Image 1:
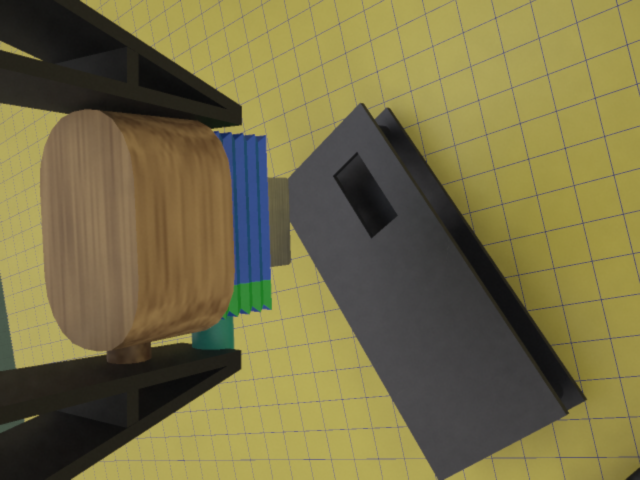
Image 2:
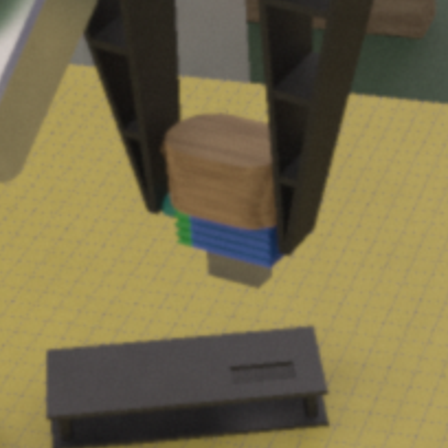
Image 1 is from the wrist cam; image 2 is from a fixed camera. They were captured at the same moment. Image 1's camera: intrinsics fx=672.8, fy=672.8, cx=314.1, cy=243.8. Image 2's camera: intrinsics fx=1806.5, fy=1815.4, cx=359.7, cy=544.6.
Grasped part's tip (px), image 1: [276, 221]
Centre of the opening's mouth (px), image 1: [364, 195]
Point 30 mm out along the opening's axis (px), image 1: [292, 195]
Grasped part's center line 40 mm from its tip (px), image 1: [131, 229]
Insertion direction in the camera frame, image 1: [0.63, -0.06, 0.78]
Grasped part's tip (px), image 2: [240, 276]
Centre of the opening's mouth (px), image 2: [262, 372]
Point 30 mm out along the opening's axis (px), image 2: [257, 296]
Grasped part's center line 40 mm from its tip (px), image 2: [233, 166]
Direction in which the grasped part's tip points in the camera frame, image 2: [0.02, 0.77, 0.64]
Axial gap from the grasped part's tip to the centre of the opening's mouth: 37 mm
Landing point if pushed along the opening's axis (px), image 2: [246, 368]
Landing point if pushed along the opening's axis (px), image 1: [366, 216]
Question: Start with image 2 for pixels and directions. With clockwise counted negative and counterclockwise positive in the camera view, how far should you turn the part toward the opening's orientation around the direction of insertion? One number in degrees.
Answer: +35°
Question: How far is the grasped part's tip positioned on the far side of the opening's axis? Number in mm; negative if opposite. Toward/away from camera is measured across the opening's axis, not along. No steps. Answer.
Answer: 3
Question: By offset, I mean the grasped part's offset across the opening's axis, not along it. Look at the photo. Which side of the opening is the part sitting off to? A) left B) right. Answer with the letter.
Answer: A
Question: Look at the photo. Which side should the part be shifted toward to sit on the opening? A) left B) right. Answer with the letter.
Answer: B
